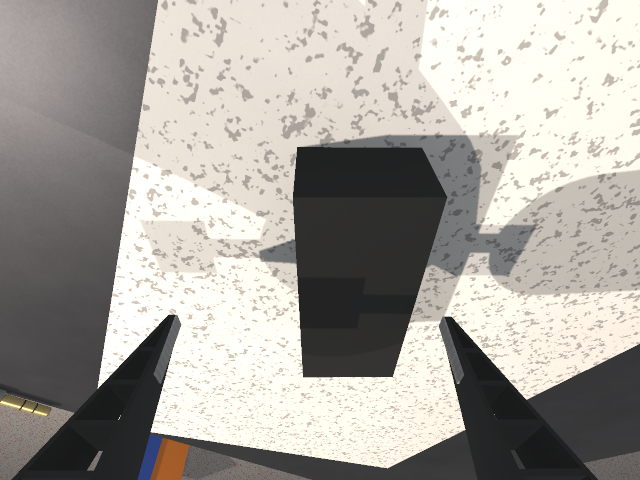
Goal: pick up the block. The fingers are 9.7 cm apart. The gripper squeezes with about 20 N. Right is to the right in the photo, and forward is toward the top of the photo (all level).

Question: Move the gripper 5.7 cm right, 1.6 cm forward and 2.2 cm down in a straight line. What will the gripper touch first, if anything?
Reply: The block
